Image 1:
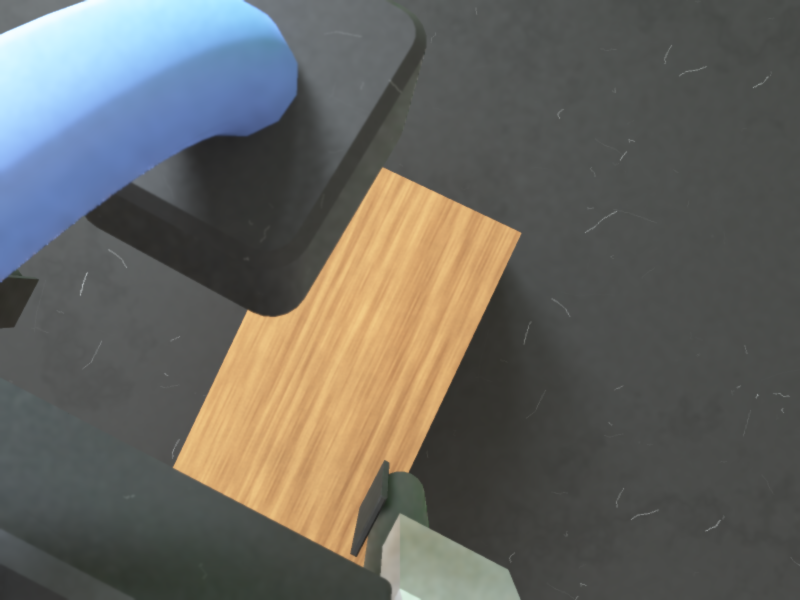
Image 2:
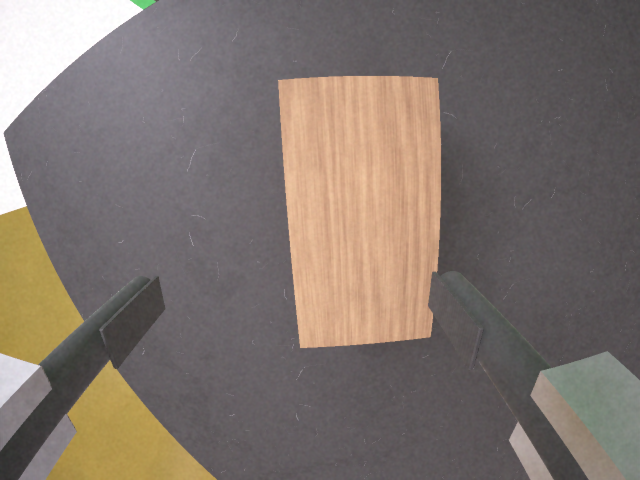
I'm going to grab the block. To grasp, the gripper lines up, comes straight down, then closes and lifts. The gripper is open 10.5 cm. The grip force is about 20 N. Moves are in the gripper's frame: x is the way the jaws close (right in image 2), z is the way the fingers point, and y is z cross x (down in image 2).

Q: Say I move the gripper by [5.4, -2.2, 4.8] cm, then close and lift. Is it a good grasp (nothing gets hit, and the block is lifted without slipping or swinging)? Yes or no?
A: No

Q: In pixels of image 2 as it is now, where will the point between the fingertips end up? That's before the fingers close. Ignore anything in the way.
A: [405, 207]

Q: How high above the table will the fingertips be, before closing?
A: 2.7 cm

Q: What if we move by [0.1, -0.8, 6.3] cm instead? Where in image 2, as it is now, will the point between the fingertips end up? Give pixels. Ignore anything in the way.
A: [300, 229]

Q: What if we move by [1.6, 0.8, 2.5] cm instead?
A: [332, 285]
